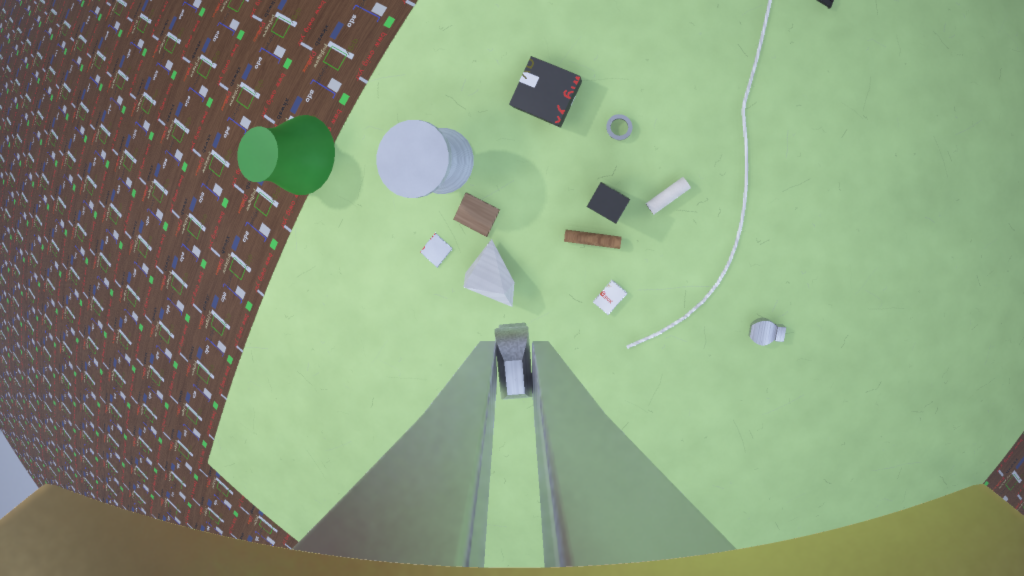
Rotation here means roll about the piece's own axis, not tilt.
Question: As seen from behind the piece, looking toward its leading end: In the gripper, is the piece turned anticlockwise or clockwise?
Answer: anticlockwise

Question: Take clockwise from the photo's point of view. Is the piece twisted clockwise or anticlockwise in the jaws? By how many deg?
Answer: anticlockwise, 5°
